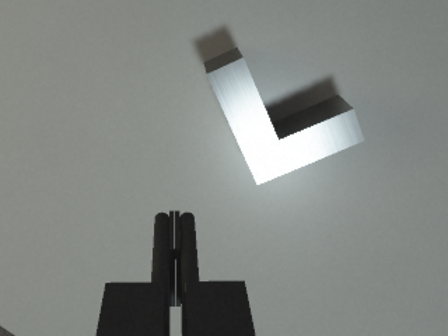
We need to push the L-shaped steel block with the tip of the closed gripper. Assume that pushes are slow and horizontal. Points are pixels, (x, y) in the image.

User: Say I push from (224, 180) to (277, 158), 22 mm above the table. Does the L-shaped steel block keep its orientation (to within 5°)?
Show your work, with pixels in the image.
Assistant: In the image, it goes mostly right.
The center of mass is at (273, 122).
The push's line passes below the center of mass.
Pushing right, below the center of mass, turns it counterclockwise.
Answer: No.
